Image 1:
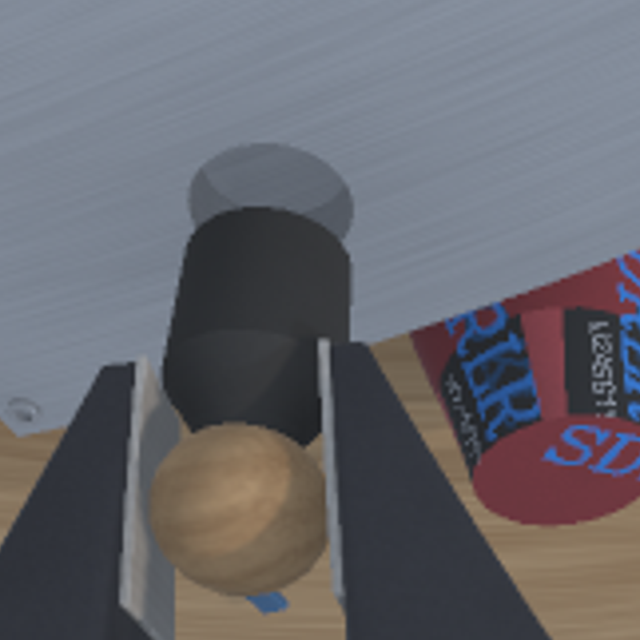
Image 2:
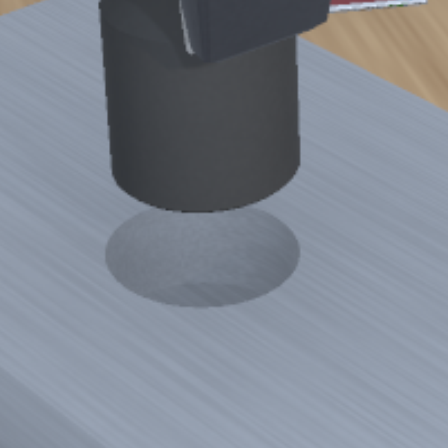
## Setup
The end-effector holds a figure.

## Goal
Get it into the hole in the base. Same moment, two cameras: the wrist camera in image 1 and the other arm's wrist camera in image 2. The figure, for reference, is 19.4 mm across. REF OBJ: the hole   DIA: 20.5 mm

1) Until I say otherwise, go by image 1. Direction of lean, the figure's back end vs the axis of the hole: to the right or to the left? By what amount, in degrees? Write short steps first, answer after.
Leading end at (268, 264)
30 mm back along its center line: (244, 472)
If it were straight, that would be at (251, 465)
The difference has a component of 6.3 px to the left
At about 10.42 px/mm, that's 6.3 / 10.42 = 0.6 mm
Its back end leans asin(0.6 / 30) = 1° that way, so its leading end points to the right
So: Left, 1 degree
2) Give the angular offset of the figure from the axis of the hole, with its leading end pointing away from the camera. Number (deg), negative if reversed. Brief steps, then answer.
If it were straight, the figure would be seen about 43° from end-on
It's seen about 46° from end-on
Its back end leans 46 - 43 = 3° further from the camera, so its leading end points nearer to the camera
So: -3
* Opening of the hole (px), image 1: (270, 208)
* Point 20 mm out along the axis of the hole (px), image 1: (259, 321)
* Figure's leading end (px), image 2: (206, 165)
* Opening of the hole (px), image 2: (202, 251)
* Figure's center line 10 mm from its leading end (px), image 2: (201, 79)
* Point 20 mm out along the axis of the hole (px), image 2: (202, 84)
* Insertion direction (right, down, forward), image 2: [-0.03, 0.91, 0.42]
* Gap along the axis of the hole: 10.6 mm
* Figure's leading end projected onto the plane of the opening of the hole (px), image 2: (206, 253)
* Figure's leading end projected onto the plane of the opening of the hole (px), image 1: (273, 206)
